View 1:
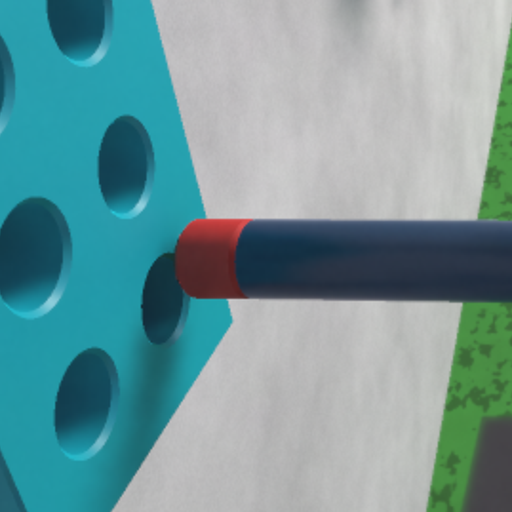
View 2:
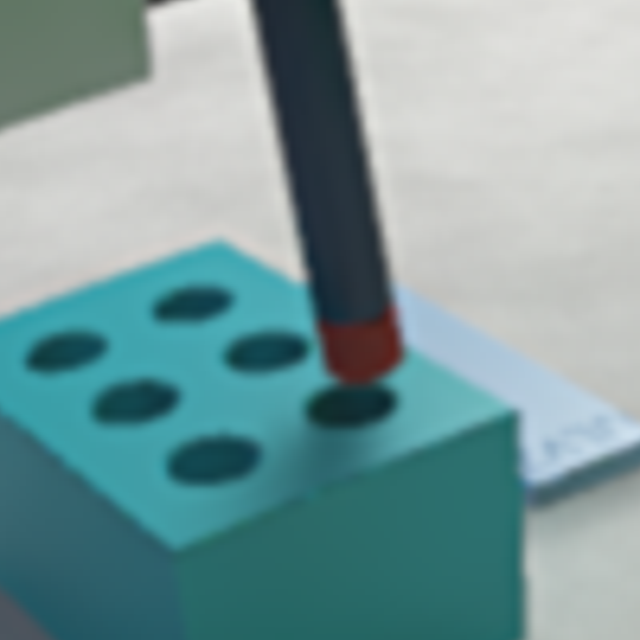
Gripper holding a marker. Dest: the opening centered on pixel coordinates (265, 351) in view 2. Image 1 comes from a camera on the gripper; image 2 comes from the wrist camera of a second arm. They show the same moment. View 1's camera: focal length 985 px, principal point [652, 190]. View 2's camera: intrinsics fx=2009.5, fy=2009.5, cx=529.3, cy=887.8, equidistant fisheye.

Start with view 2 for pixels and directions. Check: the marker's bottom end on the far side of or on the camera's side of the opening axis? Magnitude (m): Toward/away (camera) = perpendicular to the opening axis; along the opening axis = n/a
0.013 m to the camera's side
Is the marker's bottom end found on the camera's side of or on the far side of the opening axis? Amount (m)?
0.013 m to the camera's side
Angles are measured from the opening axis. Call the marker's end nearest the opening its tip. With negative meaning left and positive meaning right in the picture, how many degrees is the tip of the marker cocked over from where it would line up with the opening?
6°
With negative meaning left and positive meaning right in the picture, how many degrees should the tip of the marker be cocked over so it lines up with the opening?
-6°
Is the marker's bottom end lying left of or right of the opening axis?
Right
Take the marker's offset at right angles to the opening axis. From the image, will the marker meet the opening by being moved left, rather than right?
Yes
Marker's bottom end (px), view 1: [192, 258]
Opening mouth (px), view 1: [127, 167]
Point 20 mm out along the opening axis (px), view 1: [276, 169]
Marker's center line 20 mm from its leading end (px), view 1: [322, 259]
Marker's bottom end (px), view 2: [365, 367]
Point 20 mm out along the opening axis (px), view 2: [252, 226]
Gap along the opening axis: 0.002 m
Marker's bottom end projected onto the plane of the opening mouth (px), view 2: [367, 382]
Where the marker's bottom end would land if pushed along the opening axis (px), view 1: [177, 258]
